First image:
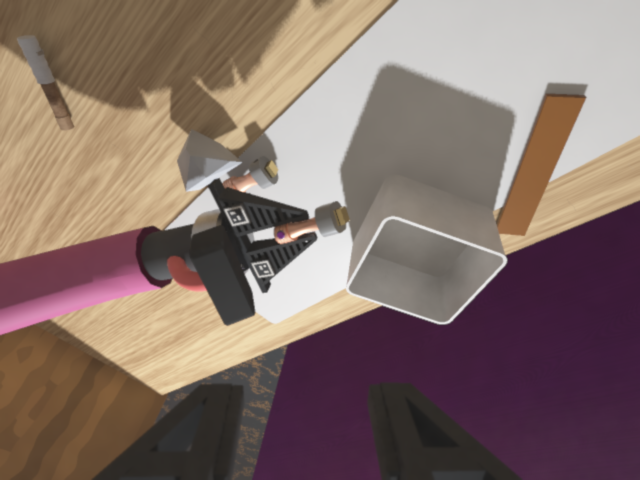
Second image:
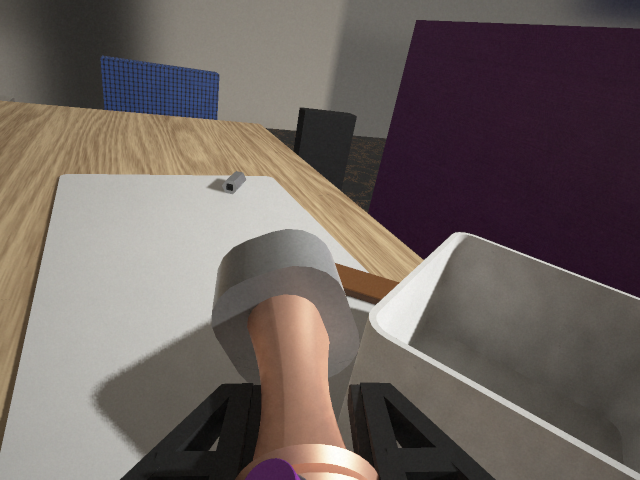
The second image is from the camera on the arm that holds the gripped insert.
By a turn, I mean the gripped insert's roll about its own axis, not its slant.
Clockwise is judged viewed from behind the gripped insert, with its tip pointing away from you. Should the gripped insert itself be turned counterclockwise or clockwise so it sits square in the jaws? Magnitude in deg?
clockwise, 19°

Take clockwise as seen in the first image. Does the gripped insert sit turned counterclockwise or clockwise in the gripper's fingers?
clockwise

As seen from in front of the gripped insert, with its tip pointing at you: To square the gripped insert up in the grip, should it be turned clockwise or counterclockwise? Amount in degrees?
counterclockwise, 19°

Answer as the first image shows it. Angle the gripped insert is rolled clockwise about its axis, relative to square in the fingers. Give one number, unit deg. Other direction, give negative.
19
